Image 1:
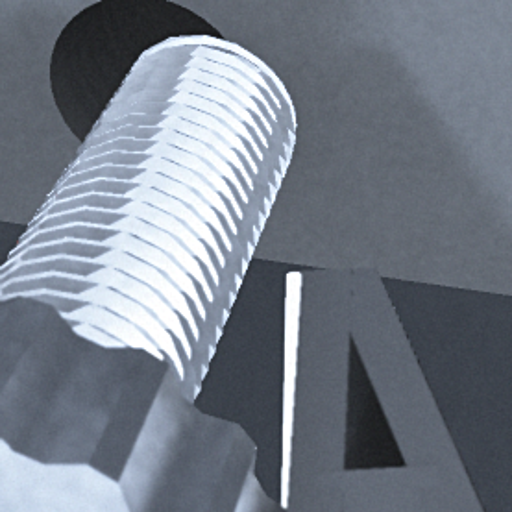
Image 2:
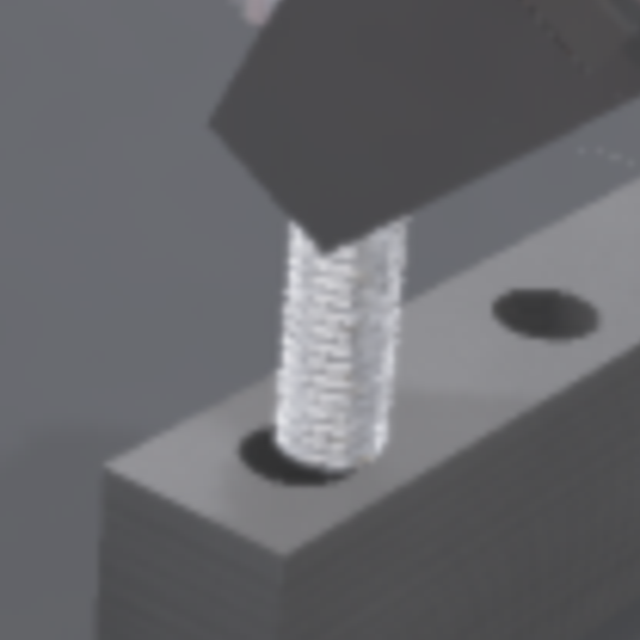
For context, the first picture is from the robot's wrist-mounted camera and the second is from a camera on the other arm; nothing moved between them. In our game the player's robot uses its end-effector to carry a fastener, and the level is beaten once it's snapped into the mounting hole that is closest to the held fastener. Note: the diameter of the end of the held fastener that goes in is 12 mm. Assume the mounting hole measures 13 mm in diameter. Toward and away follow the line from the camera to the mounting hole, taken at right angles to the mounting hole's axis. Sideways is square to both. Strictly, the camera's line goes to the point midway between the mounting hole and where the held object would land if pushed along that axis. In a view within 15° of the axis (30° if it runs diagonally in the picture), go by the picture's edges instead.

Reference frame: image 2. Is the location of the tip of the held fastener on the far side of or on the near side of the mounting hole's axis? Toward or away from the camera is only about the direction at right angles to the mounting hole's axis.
far side
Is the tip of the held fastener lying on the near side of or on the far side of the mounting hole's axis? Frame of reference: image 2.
far side
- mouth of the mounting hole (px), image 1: (150, 89)
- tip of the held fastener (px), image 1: (211, 115)
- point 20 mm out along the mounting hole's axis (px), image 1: (71, 218)
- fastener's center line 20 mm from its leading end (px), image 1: (142, 247)
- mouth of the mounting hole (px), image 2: (298, 454)
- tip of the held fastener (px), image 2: (330, 444)
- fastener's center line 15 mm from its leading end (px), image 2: (341, 321)
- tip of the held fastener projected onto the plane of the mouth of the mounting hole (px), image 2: (329, 445)
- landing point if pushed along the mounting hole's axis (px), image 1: (211, 114)
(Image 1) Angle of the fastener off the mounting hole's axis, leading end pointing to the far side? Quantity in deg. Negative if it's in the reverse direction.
0
